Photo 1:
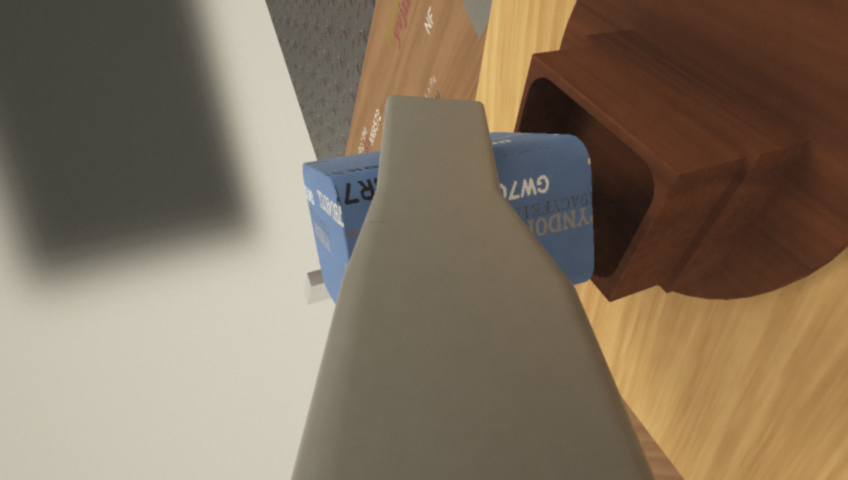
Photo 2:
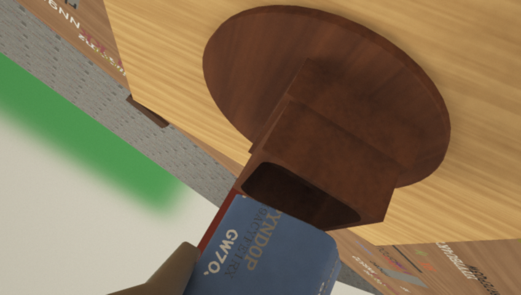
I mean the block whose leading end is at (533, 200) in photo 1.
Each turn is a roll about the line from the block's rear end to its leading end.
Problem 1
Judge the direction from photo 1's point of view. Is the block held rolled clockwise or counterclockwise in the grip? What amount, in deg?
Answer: Counterclockwise, 31 degrees
